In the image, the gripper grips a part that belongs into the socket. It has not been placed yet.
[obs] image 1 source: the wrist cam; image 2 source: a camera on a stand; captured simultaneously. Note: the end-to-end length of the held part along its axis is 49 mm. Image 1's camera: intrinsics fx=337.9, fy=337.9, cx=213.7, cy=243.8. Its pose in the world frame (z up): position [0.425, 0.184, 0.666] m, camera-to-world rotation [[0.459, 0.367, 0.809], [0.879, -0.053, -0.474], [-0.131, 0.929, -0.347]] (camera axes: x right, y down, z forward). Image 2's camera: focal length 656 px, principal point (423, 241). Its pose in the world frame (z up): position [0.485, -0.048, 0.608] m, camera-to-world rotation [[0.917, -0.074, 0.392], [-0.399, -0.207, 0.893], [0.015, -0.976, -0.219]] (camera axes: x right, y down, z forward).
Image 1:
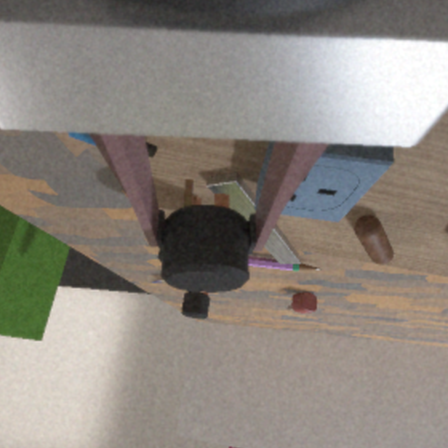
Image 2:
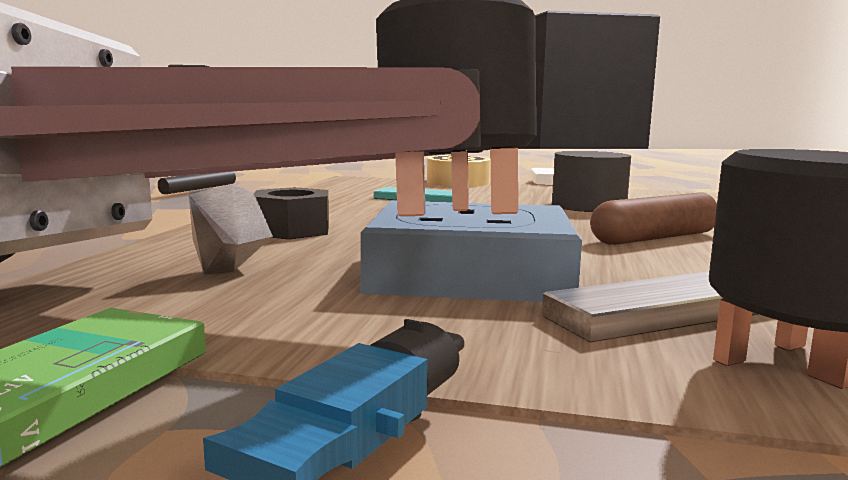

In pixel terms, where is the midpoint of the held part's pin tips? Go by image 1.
(208, 194)
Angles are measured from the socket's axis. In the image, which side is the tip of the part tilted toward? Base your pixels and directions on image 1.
Left
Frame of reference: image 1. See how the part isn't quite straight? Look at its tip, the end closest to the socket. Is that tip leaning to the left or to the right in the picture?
Left
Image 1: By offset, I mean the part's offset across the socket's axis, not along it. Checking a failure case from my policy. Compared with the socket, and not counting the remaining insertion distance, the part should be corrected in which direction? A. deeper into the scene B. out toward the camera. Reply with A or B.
A
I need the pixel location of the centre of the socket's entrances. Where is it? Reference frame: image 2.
(465, 215)
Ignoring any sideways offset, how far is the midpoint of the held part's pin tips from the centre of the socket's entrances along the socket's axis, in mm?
10.9 mm
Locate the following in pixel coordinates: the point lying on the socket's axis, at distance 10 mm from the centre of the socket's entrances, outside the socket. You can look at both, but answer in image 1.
(312, 206)
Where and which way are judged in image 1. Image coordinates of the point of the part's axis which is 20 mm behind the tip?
(206, 228)
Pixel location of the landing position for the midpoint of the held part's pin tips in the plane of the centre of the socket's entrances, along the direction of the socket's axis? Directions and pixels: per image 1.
(210, 177)
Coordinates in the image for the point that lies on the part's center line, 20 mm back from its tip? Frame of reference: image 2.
(457, 131)
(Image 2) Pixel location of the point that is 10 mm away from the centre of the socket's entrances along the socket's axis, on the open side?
(466, 185)
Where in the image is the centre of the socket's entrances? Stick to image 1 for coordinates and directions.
(313, 190)
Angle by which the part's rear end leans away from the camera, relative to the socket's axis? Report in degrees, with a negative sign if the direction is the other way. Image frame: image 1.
-3
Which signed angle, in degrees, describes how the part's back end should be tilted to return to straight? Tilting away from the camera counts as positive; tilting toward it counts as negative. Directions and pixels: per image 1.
+3°
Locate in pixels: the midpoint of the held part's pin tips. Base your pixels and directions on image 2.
(459, 212)
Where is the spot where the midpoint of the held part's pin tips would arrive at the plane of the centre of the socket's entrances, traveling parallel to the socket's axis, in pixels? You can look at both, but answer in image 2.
(458, 254)
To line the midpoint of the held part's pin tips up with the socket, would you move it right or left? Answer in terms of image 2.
right
